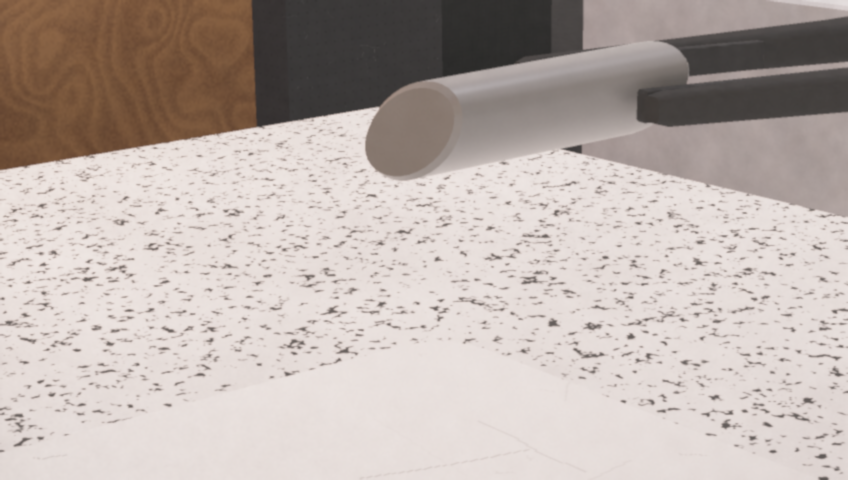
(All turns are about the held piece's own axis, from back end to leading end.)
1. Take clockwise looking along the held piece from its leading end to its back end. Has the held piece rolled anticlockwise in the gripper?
Yes

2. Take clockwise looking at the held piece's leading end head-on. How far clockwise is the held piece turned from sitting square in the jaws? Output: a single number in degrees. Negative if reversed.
-23.2

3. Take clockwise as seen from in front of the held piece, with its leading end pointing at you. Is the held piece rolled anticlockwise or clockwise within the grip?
Anticlockwise

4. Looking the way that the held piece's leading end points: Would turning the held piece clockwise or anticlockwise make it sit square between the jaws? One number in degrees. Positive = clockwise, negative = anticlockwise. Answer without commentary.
-23.2
